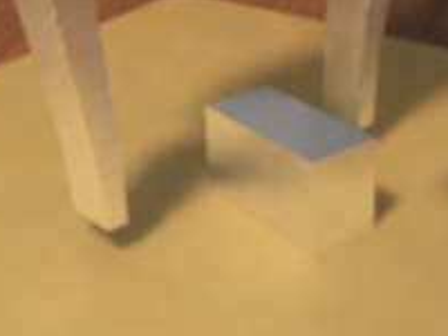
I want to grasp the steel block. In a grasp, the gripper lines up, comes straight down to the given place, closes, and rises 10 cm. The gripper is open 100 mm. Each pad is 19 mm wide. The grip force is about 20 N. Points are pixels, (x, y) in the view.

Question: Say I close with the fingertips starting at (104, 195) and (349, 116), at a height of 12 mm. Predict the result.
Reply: It's held firmly, and lifts cleanly.
